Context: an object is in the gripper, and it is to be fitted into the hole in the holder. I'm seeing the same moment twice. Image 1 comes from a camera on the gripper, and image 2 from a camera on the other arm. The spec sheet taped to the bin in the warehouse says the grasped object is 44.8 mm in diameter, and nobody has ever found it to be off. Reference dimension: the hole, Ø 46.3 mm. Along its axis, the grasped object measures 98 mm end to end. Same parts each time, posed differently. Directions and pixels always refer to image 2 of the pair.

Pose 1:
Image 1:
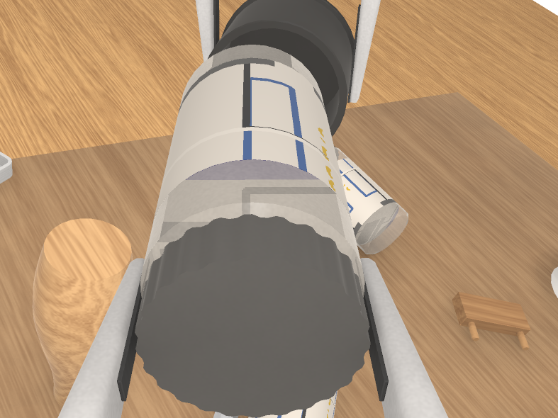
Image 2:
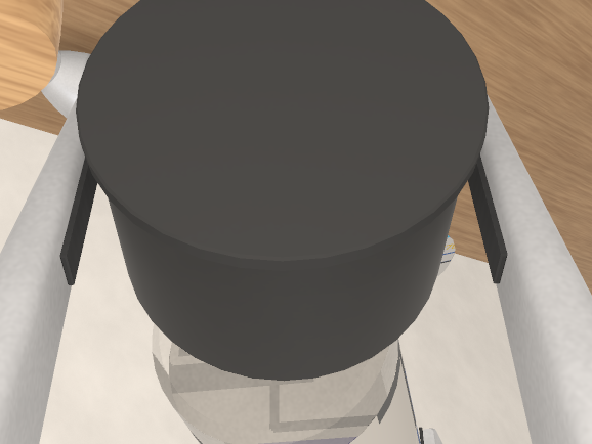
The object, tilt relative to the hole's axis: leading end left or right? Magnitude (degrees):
11° left

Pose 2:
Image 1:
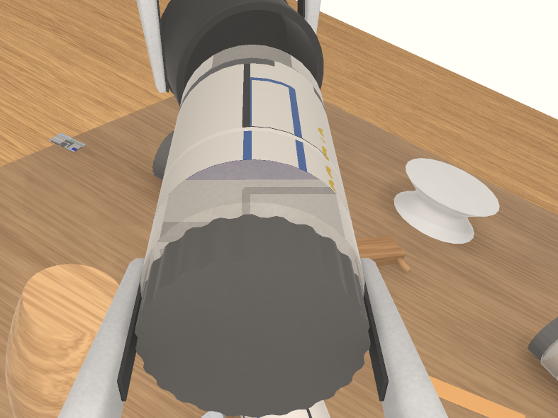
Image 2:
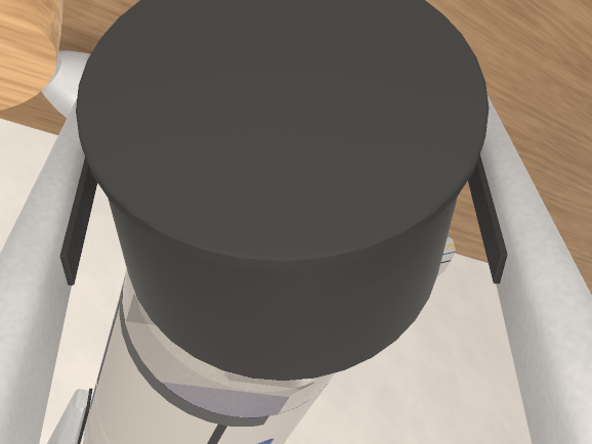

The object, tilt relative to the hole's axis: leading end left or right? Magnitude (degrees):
16° right
